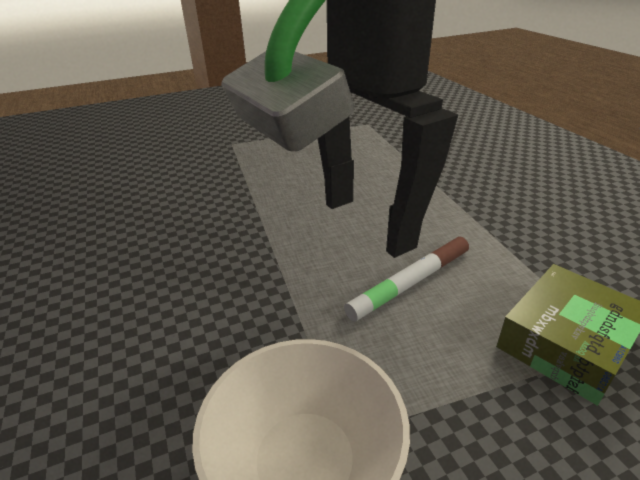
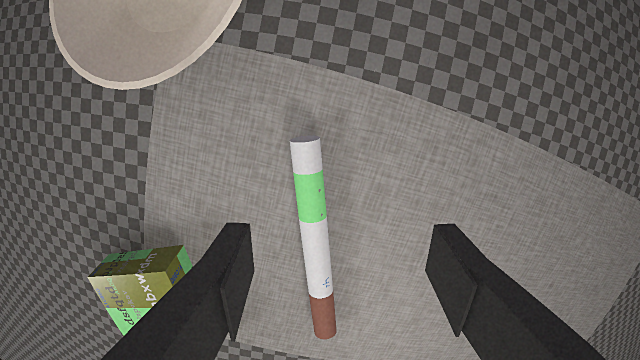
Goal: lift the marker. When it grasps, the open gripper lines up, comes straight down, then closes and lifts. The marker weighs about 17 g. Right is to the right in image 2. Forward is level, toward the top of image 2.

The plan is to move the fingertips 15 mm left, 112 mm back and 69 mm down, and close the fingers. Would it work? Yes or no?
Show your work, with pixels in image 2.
Open fingertips: (265, 325) and (356, 326)
Their height above the table: 4 mm
Way in: clear.
The fingers overlap it by 13 mm from their tips.
Width at the pads: 15 mm
Once gripped, the pads press on it head-on.
Weight: about 17 g
Center of mass: (316, 253), 66 mm horizontally from the middle of where it's gripped
The pads can hold that.
Answer: Yes
